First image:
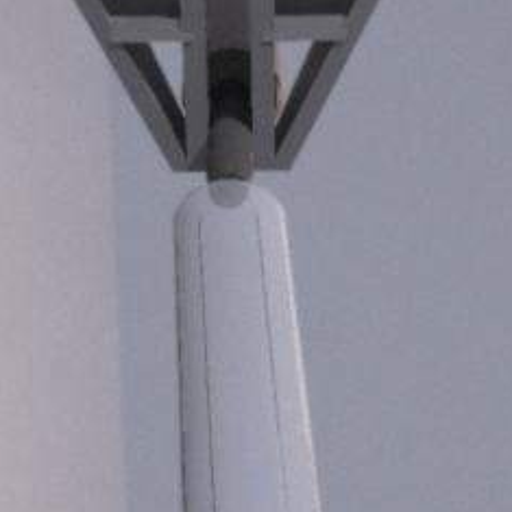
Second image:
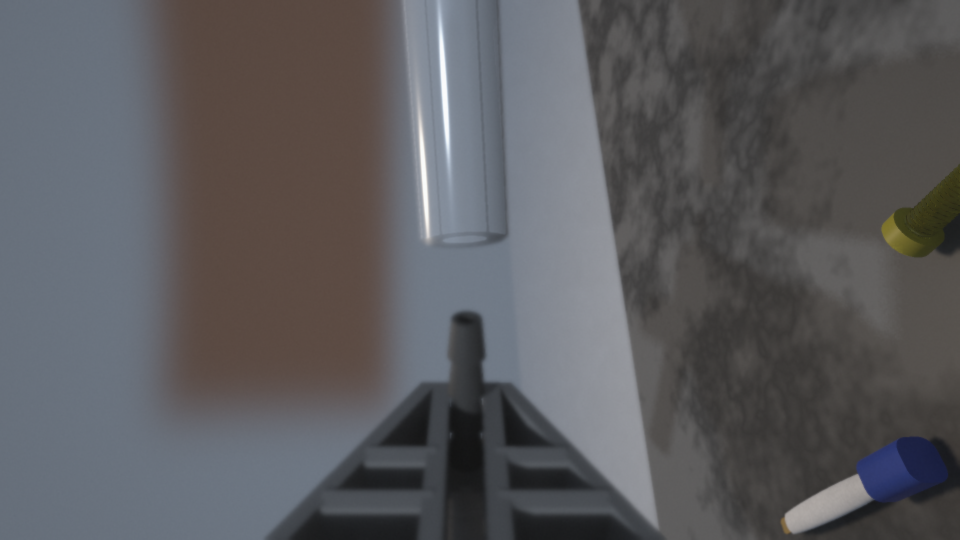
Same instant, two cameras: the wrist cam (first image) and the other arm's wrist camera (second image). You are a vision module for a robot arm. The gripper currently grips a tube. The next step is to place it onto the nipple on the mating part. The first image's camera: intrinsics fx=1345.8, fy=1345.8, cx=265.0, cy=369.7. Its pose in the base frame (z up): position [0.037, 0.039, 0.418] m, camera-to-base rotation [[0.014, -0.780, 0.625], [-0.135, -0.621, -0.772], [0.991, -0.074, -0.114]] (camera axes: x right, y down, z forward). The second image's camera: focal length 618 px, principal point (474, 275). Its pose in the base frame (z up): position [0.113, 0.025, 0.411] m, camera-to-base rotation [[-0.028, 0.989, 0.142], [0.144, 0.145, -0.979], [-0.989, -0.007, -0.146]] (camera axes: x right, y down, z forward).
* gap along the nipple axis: 11 mm
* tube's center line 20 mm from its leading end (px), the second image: (453, 41)
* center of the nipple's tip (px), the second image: (466, 318)
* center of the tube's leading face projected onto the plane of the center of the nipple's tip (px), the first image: (230, 164)

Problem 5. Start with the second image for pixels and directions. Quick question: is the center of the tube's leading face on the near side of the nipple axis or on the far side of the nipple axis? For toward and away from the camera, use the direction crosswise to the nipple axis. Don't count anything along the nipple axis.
near side

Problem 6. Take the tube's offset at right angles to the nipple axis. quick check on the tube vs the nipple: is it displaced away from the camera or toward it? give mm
toward the camera, 3 mm
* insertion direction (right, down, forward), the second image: [-0.01, 0.90, 0.43]

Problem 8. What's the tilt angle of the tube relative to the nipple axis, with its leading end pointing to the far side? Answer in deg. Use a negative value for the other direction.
-13
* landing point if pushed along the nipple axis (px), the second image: (464, 330)
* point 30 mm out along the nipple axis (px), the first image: (221, 371)
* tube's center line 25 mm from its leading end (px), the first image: (245, 446)
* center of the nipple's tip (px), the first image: (228, 190)

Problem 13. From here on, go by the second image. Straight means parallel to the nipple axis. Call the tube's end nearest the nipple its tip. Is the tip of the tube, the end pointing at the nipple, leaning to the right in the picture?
Yes

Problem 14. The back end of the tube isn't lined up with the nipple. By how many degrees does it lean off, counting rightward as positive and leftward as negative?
-3°
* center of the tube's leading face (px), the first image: (228, 221)

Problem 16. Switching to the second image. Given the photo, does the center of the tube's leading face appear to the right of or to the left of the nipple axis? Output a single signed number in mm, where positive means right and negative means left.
0

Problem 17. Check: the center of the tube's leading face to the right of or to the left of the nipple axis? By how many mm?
0 mm
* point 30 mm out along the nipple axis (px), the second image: (467, 52)
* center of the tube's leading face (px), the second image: (464, 239)

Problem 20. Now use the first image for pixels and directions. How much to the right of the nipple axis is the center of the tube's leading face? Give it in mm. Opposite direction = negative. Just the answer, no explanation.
0
